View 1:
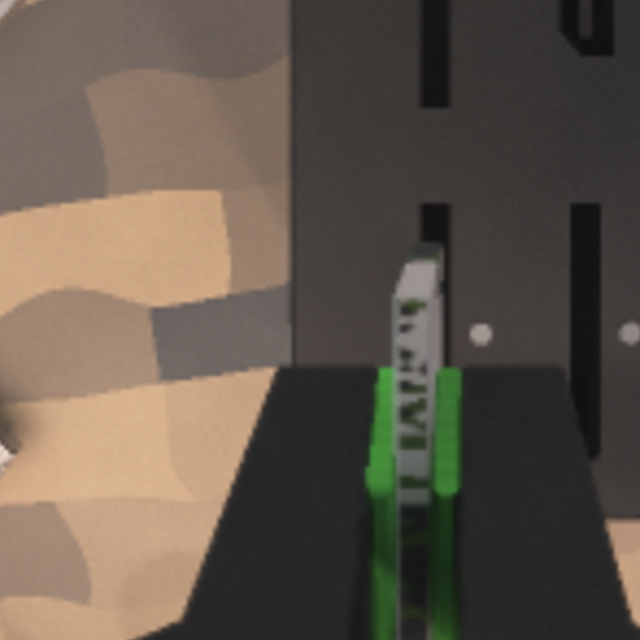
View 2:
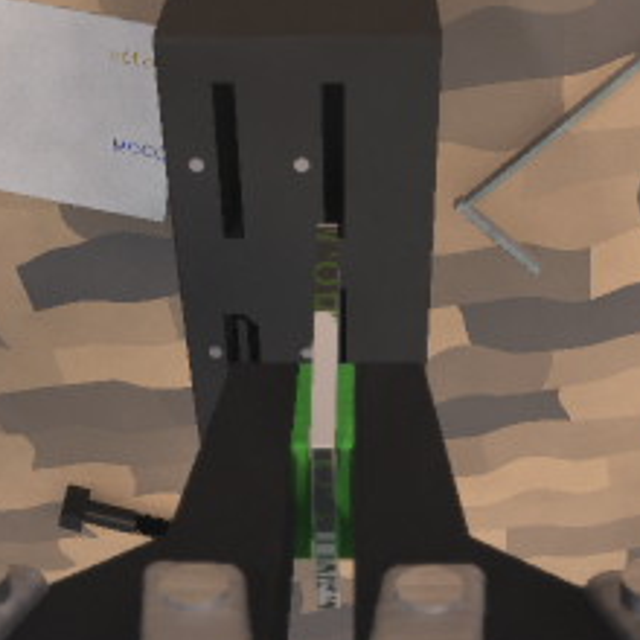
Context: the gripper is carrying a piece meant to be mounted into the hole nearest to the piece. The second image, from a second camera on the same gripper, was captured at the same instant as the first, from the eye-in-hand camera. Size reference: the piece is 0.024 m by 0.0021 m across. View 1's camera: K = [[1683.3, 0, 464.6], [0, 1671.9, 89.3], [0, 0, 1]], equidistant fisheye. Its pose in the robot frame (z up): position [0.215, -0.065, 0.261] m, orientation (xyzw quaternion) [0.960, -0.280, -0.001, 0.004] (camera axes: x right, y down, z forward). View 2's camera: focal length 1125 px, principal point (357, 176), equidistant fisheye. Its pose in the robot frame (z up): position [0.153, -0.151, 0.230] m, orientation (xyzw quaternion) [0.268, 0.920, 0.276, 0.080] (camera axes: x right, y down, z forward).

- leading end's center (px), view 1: (428, 394)
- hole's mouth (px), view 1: (435, 333)
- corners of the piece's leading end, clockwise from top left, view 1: (414, 240), (442, 240), (442, 543), (415, 543)
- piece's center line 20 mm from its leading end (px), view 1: (420, 452)
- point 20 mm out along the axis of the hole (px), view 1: (431, 370)
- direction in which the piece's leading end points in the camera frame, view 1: [0.01, -0.01, 1.00]
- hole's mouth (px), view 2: (333, 163)
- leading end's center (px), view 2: (329, 310)
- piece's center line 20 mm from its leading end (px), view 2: (326, 440)
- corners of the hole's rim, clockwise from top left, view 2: (321, 82), (344, 82), (345, 238), (324, 238)
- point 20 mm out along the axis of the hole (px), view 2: (330, 254)
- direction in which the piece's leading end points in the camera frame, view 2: [-0.01, -0.55, 0.84]
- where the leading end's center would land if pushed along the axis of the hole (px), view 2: (333, 163)
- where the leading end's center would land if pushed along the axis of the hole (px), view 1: (435, 334)
